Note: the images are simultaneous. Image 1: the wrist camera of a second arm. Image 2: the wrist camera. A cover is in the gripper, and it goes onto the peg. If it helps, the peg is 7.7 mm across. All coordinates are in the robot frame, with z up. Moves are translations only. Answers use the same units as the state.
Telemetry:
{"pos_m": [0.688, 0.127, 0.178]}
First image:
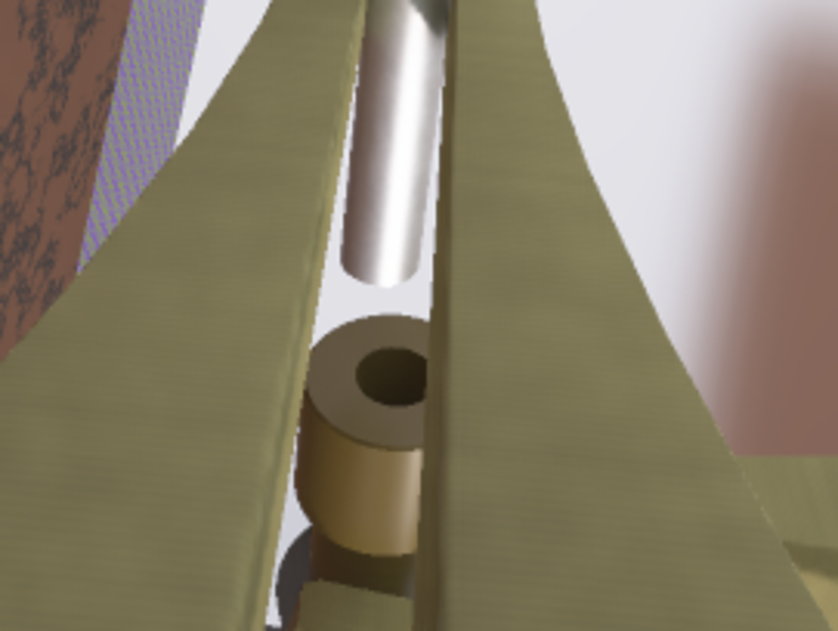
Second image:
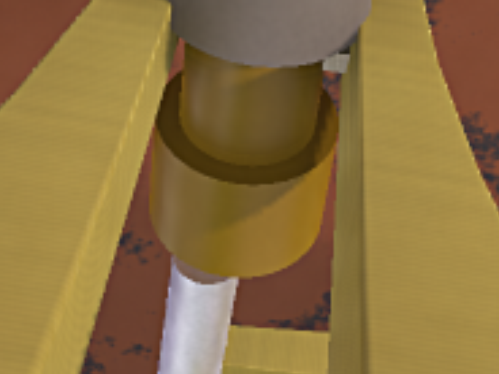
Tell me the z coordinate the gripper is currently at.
0.178
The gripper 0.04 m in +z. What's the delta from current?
[0.000, 0.000, 0.040]
